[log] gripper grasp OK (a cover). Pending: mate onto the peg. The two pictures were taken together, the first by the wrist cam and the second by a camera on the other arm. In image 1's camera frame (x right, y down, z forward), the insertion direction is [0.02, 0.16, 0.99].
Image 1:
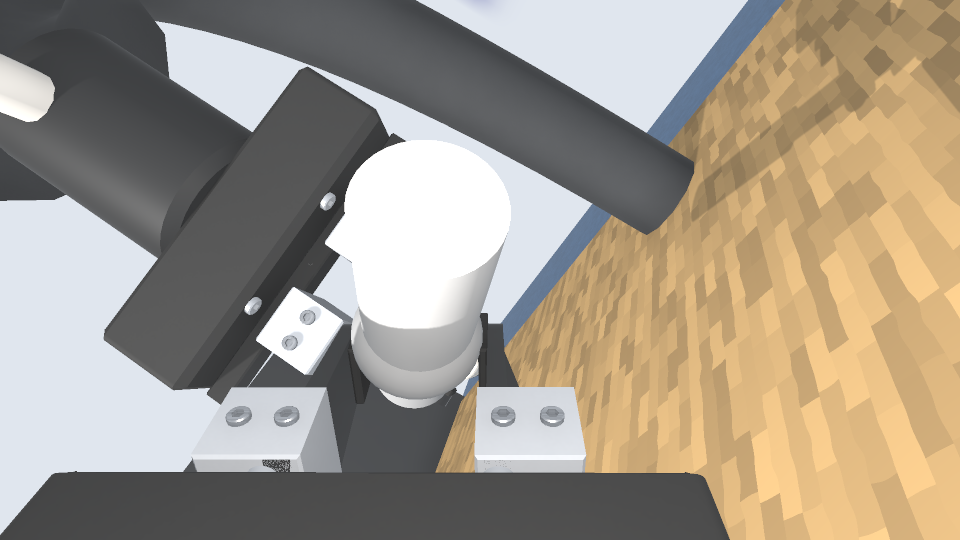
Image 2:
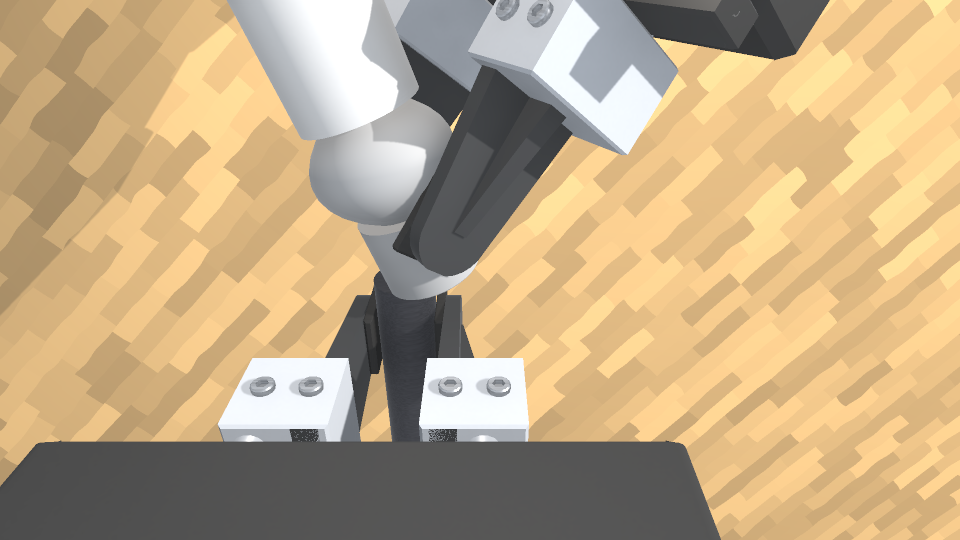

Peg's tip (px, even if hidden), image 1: (439, 352)
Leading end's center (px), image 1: (414, 369)
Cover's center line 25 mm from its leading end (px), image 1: (417, 335)
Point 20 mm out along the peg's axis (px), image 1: (430, 350)
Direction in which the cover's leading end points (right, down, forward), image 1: [-0.13, 0.44, 0.89]
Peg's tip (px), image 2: (404, 278)
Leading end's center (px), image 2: (434, 270)
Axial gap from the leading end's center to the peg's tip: 3.3 mm
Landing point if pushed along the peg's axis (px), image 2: (435, 284)
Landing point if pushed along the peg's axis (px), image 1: (416, 369)
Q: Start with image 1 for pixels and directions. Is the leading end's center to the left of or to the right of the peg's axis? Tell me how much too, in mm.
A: 5.8 mm left
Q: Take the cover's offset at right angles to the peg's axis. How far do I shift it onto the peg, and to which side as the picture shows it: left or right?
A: 5.8 mm to the right
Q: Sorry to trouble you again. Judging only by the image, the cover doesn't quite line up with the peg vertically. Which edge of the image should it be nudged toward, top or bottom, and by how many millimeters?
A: Top, 4.3 mm
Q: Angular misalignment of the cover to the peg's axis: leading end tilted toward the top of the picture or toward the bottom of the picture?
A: Down
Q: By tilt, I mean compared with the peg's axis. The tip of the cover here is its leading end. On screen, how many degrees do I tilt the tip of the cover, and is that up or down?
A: 17°, up
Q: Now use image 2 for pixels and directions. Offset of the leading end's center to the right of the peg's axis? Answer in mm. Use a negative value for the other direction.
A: 6.4
